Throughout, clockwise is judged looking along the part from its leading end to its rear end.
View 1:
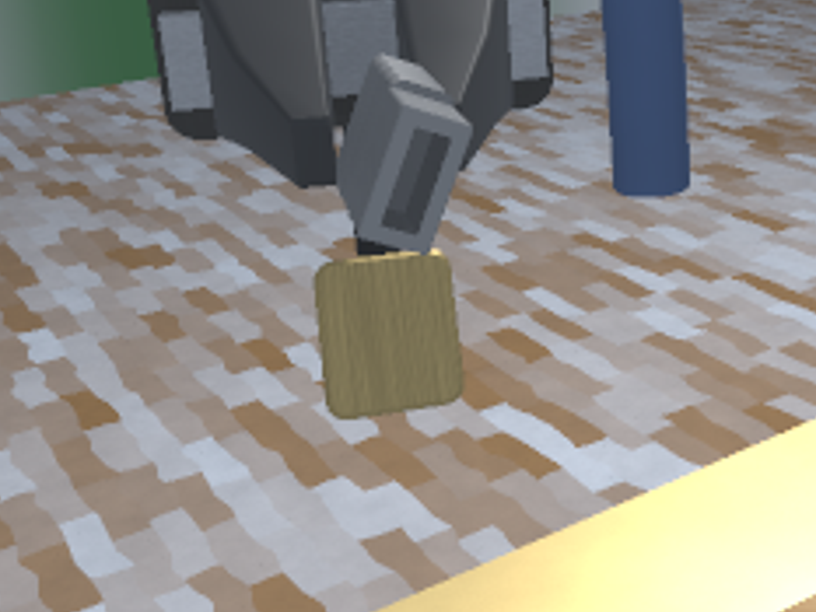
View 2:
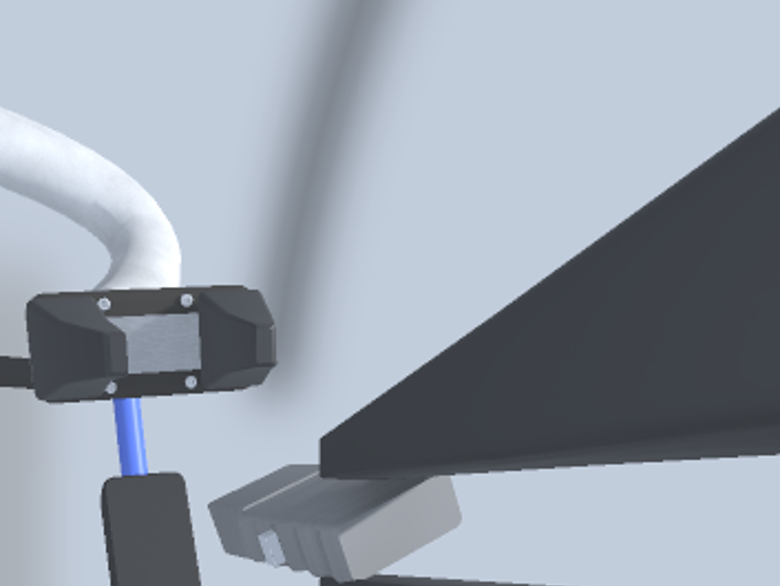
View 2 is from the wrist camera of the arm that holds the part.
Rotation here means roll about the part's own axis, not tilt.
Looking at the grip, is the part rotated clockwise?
yes
